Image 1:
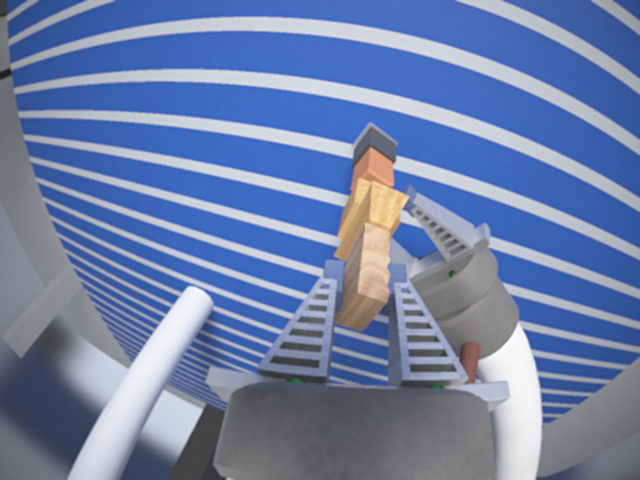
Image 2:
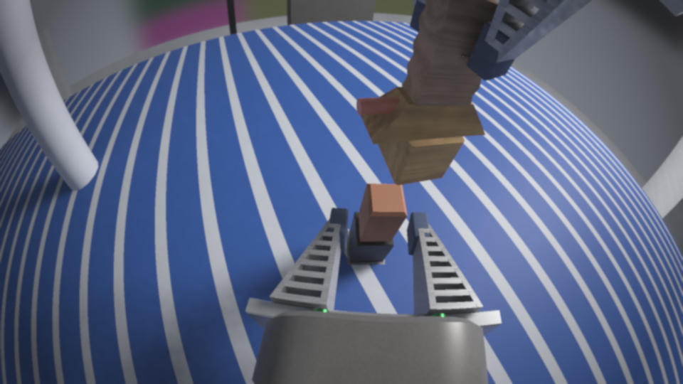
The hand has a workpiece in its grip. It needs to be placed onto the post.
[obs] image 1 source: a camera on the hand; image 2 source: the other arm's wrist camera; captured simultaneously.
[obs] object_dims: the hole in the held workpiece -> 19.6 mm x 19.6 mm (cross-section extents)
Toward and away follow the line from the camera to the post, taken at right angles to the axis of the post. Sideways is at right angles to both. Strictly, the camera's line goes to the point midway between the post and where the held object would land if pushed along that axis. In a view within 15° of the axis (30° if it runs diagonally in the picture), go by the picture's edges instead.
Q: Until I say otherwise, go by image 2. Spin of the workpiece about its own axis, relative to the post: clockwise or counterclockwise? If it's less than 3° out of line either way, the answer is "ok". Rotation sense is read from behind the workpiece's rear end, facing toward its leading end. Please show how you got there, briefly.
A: Across its leading end, its midline runs from (385, 163) to (432, 157)
Matched to the post, that would run from (384, 158) to (434, 161)
So it's rolled about 13° counterclockwise
=> Counterclockwise

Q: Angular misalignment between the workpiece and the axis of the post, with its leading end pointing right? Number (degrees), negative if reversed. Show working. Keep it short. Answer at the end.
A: Leading end at (410, 160)
50 mm back along its center line: (451, 58)
If it were straight, that would be at (451, 58)
The difference has a component of 0.0 px left
At about 3.24 px/mm, that's 0.0 / 3.24 = 0.0 mm
Its rear end leans asin(0.0 / 50) = 0° that way
=> 0

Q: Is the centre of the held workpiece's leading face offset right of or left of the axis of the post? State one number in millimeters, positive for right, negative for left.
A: 2.9

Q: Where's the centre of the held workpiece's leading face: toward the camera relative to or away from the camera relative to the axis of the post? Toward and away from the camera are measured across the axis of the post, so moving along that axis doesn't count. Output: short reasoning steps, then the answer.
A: Image 2: leading end at (410, 160), post at (387, 197)
Image 1: leading end at (370, 203), post at (371, 188)
Let g be the gap along the axis, d the offset away from image 2's camera, and s the offset to the right in image 2
s ≈ 2.9 mm
In image 2 it looks 19.1 mm out along the axis: 0.57 g + 0.82 d - 0.02 s = 19.1
In image 1 it looks 7.7 mm out along the axis: 0.5 g - 0.75 d - 0.43 s = 7.7
Solving: g = 25.9 mm, d = 5.3 mm
=> Away

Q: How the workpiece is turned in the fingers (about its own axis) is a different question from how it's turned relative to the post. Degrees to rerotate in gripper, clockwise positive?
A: -20°

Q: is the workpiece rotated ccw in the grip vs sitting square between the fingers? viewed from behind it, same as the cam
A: no
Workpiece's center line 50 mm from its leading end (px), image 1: (364, 269)
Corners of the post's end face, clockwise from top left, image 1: (369, 172), (390, 186), (374, 204), (353, 190)
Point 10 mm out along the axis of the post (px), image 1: (371, 197)
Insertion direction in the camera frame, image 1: [0.18, -0.64, 0.75]
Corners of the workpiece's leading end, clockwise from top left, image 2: (376, 143), (422, 138), (443, 178), (395, 186)
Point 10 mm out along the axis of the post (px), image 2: (392, 186)
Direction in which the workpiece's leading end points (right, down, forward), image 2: [-0.07, 0.54, 0.84]
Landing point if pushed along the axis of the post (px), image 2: (395, 192)
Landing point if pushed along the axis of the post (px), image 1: (372, 180)
